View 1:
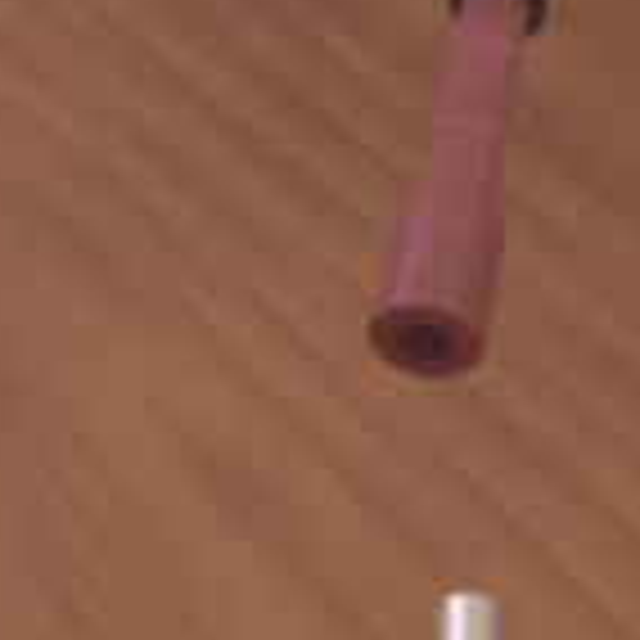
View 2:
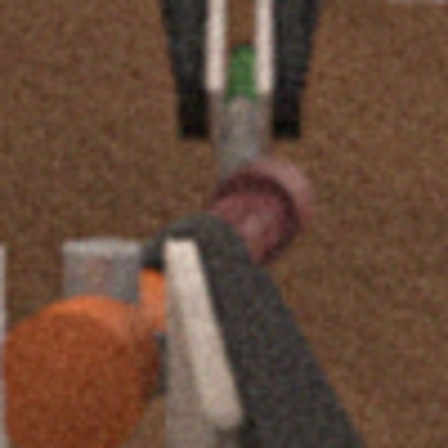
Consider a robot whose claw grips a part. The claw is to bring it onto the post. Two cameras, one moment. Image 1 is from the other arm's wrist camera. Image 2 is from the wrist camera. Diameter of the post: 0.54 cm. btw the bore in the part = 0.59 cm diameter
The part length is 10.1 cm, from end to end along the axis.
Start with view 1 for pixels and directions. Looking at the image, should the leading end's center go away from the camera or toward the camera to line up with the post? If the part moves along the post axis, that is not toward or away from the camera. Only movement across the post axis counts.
Away

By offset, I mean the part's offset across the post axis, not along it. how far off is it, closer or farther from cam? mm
closer, 2.3 mm

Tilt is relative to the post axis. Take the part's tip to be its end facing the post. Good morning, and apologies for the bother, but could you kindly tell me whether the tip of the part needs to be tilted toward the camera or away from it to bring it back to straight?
Toward

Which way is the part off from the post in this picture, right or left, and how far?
Left, 4.2 mm
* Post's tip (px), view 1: [468, 610]
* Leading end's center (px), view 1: [424, 343]
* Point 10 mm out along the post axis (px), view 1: [468, 518]
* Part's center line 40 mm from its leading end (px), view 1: [488, 48]
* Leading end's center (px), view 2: [269, 202]
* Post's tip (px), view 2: [238, 177]
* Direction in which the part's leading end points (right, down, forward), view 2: [0.22, -0.10, 0.97]
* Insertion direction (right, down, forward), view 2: [0.06, -0.16, 0.98]
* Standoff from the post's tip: 29.1 mm
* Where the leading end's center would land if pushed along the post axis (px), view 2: [267, 162]
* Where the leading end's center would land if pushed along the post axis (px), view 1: [421, 596]

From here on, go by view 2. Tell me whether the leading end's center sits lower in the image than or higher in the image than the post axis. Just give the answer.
Higher

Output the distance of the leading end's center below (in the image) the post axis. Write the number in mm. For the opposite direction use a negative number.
-2.3
